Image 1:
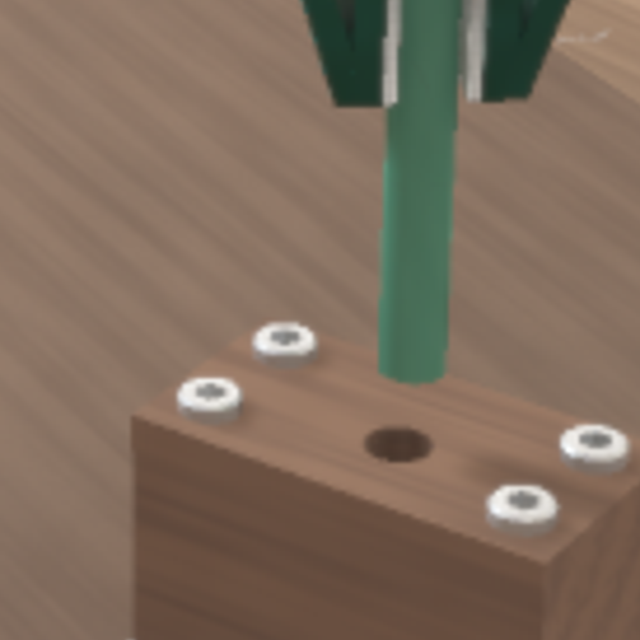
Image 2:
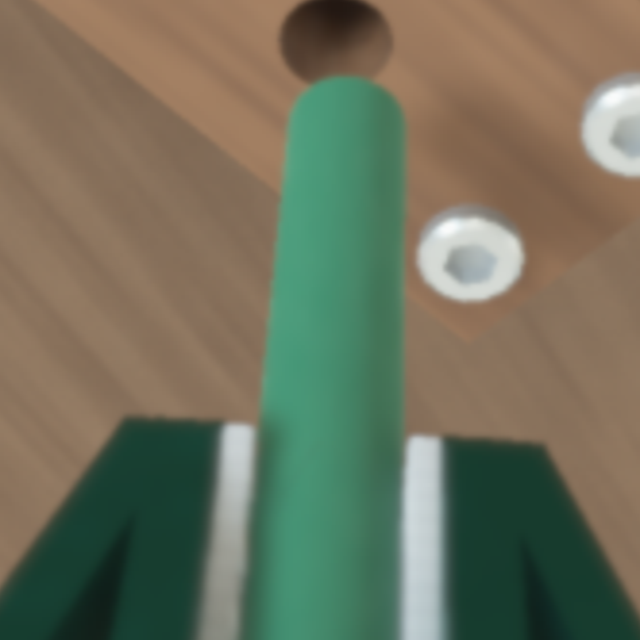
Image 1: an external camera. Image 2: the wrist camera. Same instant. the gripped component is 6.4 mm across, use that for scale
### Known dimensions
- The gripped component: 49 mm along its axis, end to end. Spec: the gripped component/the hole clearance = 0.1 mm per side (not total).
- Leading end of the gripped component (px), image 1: x=411, y=368
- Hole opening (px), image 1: x=398, y=444
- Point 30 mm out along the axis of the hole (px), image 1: x=405, y=166
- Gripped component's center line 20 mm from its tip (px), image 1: x=419, y=178
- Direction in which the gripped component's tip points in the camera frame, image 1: [0.06, 0.92, 0.39]
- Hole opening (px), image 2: x=335, y=42
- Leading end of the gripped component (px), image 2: x=347, y=127
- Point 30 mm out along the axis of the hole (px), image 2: x=304, y=377
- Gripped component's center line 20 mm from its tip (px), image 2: x=335, y=351
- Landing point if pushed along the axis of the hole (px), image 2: x=353, y=47
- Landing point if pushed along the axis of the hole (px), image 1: x=409, y=445

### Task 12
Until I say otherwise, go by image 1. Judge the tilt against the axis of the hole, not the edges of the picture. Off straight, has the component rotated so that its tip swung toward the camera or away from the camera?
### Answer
Toward the camera
